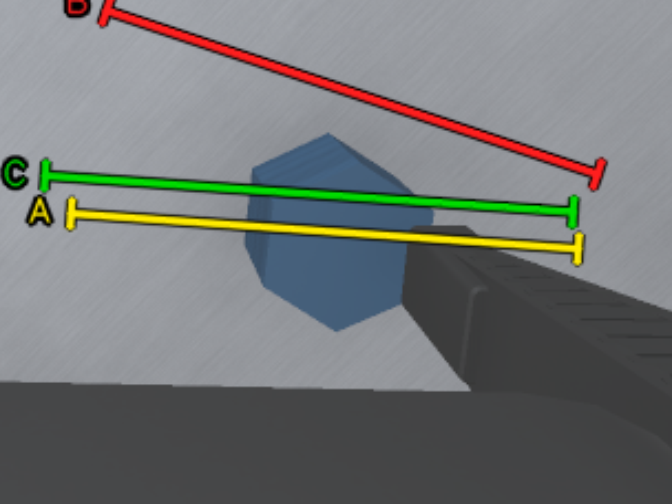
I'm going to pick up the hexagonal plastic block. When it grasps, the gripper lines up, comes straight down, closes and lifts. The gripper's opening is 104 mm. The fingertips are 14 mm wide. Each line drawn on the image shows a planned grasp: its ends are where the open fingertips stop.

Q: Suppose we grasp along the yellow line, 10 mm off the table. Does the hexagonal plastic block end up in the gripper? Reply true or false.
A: true
